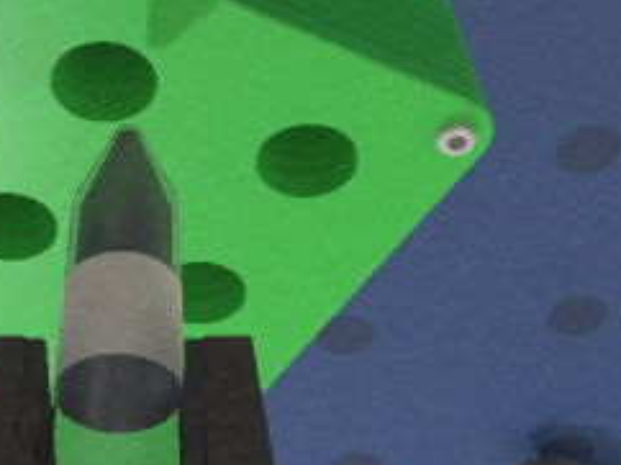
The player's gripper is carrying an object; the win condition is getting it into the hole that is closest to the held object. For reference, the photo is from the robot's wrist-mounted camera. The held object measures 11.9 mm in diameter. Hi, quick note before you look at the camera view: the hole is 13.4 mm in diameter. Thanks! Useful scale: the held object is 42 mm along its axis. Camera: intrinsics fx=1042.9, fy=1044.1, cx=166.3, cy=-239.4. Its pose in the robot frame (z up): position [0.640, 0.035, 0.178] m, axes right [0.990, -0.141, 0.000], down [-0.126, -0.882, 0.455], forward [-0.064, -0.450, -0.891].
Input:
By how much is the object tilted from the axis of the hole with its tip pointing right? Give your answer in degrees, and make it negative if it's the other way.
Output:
0
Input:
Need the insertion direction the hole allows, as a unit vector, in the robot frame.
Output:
[0.00, 0.00, -1.00]
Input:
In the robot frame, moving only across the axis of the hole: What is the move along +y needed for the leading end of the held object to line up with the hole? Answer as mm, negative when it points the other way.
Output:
1.4
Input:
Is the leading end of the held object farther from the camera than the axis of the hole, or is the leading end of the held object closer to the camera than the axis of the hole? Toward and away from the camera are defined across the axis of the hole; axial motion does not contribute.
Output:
Farther
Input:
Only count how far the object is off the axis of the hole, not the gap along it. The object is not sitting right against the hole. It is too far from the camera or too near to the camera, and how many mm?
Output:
Too far from the camera, by 0.7 mm.
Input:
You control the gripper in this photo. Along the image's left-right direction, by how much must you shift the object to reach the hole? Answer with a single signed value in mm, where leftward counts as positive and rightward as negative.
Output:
+3.4 mm
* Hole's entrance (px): (103, 83)
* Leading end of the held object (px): (129, 131)
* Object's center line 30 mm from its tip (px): (118, 382)
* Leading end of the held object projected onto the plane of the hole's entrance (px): (130, 88)
